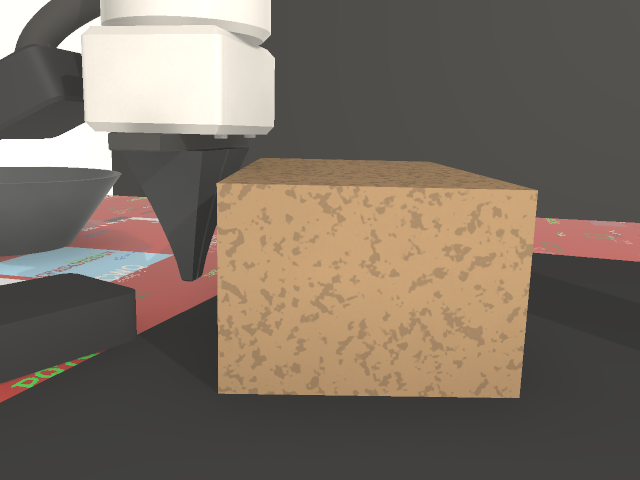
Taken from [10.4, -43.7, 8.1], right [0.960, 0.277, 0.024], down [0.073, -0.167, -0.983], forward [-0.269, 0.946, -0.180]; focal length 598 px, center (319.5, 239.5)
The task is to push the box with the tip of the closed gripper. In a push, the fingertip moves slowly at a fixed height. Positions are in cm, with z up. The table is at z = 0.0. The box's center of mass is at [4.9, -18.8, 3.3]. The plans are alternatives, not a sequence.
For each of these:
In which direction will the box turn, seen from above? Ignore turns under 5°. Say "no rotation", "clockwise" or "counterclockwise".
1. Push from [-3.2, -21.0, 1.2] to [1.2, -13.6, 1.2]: clockwise
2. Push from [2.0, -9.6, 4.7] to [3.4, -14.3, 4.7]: no rotation
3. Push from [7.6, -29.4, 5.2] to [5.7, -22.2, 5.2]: no rotation
